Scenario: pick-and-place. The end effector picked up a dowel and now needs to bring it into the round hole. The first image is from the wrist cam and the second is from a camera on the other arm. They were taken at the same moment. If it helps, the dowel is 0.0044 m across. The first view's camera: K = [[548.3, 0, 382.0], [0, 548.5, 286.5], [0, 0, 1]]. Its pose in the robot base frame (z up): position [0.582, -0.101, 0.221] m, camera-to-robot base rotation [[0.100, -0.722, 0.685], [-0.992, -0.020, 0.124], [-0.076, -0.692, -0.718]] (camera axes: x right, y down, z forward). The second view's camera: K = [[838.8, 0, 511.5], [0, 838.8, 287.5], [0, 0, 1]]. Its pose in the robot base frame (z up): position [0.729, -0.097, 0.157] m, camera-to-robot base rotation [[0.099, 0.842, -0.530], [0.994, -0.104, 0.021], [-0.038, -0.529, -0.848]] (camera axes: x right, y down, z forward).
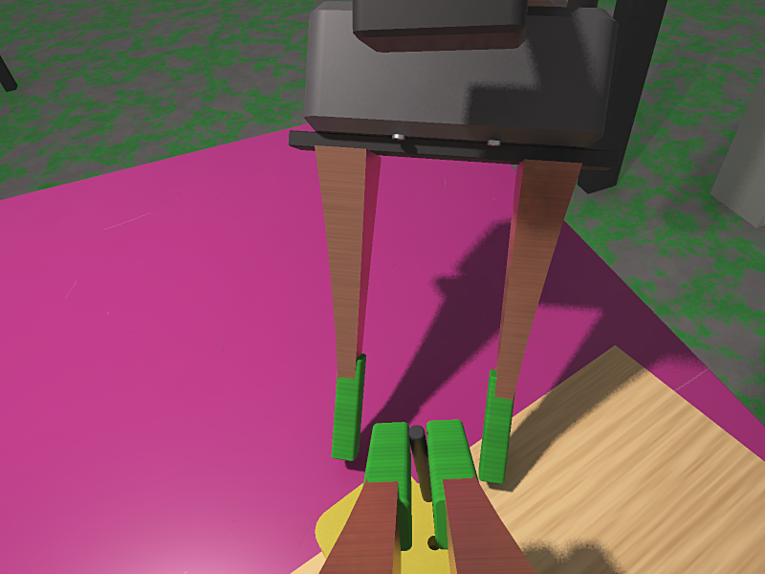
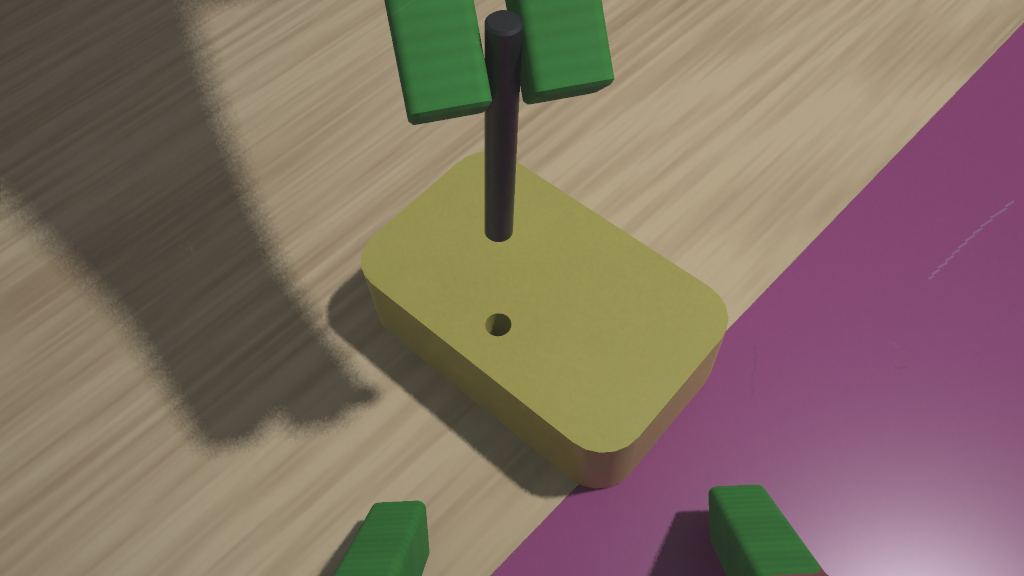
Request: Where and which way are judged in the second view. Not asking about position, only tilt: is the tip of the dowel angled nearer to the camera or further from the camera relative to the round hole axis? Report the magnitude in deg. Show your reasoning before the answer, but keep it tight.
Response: If it were straight, the dowel would be seen about 36° from end-on
It's seen about 37° from end-on
Its top leans 37 - 36 = 1° further from the camera, so its tip points nearer to the camera
Answer: 1 deg nearer

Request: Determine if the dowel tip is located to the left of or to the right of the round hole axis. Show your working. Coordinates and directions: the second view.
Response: Tip at (498, 231), round hole at (498, 324)
Gap along the axis ≈ 33.3 mm
Pushed straight in, it lands at (507, 335)
Its miss has a component of 8.3 px to the right
Scale that way ≈ 5.3 px/mm
Offset = 8.3 / 5.3 = 1.6 mm
Answer: right

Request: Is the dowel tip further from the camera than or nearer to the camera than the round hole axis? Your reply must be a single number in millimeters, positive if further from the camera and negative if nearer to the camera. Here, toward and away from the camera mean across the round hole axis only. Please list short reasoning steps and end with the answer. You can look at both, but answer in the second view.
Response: The second view: tip at (498, 231), round hole at (498, 324)
The first view: tip at (429, 495), round hole at (434, 542)
Let g be the gap along the axis, d the offset away from the second view's camera, and s the offset to the right in the second view
s ≈ 1.6 mm
In the second view it looks 14.2 mm out along the axis: 0.49 g + 0.87 d - 0.01 s = 14.2
In the first view it looks 13.3 mm out along the axis: 0.32 g - 0.94 d + 0.07 s = 13.3
Solving: g = 33.6 mm, d = -2.6 mm
Answer: -2.6

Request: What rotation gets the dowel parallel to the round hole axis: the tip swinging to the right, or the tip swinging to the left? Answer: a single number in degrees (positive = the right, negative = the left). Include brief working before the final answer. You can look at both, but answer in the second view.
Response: Tip at (498, 231)
30 mm back along its center line: (502, 87)
If it were straight, that would be at (486, 90)
The difference has a component of 16.2 px to the right
At about 8.06 px/mm, that's 16.2 / 8.06 = 2.0 mm
Its top leans asin(2.0 / 30) = 4° that way, so its tip points to the left
Answer: 4
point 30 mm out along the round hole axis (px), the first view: (433, 508)
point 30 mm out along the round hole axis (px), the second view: (488, 231)
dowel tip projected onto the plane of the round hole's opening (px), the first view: (430, 535)
